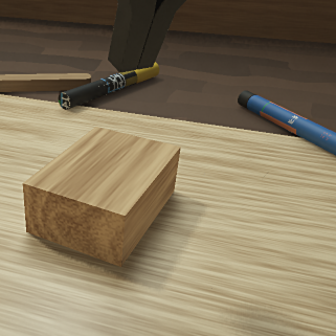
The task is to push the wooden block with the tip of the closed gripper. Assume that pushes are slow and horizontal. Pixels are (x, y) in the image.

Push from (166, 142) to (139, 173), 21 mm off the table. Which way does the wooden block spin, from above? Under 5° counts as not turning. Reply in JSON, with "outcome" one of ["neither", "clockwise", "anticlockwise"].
{"outcome": "clockwise"}
